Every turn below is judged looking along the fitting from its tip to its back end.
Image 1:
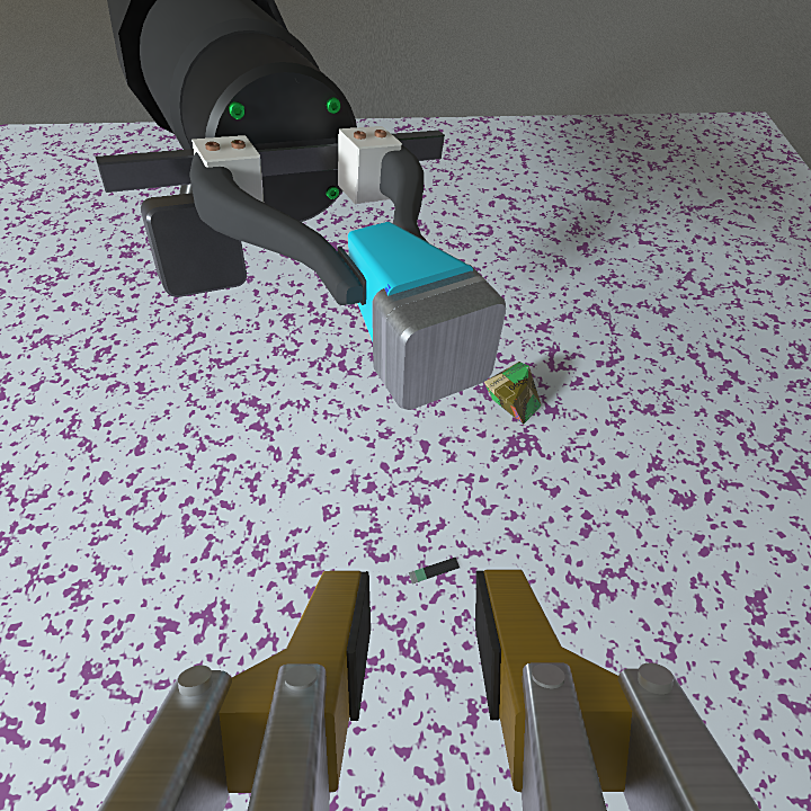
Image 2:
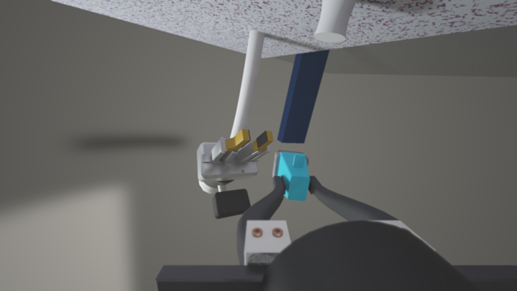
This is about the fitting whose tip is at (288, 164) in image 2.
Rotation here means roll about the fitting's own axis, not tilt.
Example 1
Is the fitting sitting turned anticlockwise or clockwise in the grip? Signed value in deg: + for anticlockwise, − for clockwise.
6
